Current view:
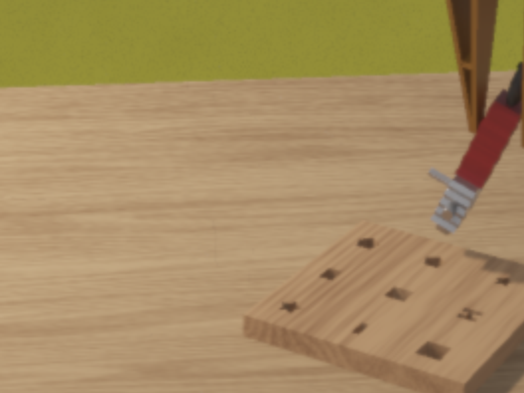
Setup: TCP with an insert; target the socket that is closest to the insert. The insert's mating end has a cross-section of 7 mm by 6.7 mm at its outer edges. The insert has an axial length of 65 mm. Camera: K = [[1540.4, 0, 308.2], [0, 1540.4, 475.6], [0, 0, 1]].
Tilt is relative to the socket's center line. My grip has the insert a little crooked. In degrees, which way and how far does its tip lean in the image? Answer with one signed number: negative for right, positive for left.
21°
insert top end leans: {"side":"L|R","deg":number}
{"side":"R","deg":21}
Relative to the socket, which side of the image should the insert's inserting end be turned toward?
Right
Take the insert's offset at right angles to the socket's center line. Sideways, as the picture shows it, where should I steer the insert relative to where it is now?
Further left
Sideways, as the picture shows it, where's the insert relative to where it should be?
Too far right
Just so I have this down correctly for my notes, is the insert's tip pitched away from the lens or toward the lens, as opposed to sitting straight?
Away
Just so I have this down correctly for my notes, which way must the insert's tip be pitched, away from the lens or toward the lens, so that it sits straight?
Toward
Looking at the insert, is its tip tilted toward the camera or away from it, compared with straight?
away
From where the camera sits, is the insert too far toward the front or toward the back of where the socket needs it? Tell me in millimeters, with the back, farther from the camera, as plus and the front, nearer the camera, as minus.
+8.1 mm
